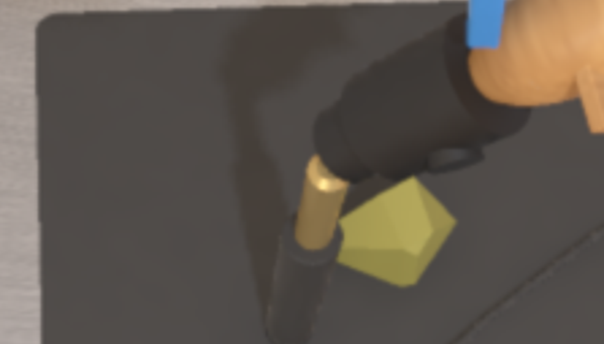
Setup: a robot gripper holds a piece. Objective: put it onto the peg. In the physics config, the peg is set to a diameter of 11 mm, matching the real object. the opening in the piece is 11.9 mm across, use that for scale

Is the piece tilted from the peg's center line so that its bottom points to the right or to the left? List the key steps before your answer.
Bottom at (344, 144)
50 mm back along its center line: (497, 69)
If it were straight, that would be at (375, 32)
The difference has a component of 130.6 px to the right
At about 4.92 px/mm, that's 130.6 / 4.92 = 26.5 mm
Its top leans asin(26.5 / 50) = 32° that way, so its bottom points to the left
Answer: Left
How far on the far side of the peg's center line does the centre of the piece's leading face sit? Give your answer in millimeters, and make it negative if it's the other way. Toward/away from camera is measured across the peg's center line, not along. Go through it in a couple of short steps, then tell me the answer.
Bottom at (344, 144), peg at (330, 167)
Gap along the axis ≈ 13.6 mm
Pushed straight on, it lands at (338, 167)
Its miss has a component of 2.1 px further from the camera
Scale that way ≈ 3.53 px/mm
Offset = 2.1 / 3.53 = 0.6 mm
Answer: 0.6
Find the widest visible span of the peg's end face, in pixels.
28 px
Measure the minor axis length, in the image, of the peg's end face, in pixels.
25 px
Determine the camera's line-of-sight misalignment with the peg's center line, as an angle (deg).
26 degrees
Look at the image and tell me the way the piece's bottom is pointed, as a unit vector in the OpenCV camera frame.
[-0.71, 0.30, 0.63]
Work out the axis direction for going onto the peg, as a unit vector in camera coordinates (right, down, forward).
[-0.22, 0.42, 0.88]
